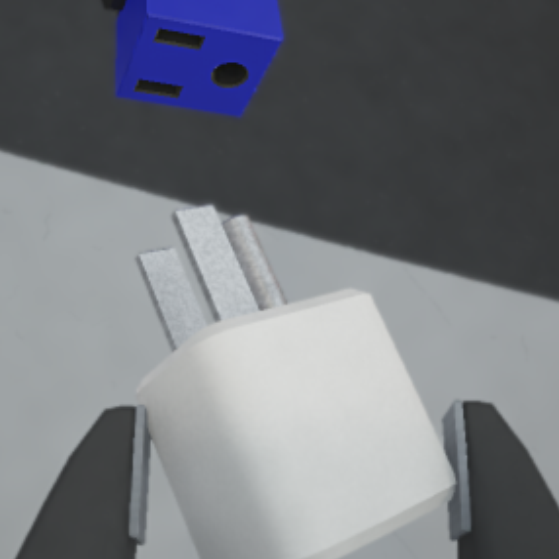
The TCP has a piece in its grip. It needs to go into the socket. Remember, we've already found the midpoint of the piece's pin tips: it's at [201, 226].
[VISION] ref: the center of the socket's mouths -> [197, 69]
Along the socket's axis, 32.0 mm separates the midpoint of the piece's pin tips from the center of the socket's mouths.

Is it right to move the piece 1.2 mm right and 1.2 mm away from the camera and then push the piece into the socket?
Not yet. Tilt the piece's back end 18° left and 11° toward the camera, pivoting on its tip. Twist it 8° counterclockwise, as seen from its back end. Then make that move, and guide it straight in.
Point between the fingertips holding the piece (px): [299, 413]
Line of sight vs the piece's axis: 70°
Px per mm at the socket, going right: 5.9
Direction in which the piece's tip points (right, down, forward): [-0.36, -0.82, 0.44]
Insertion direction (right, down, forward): [-0.04, -0.78, 0.62]
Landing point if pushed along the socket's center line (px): [190, 65]
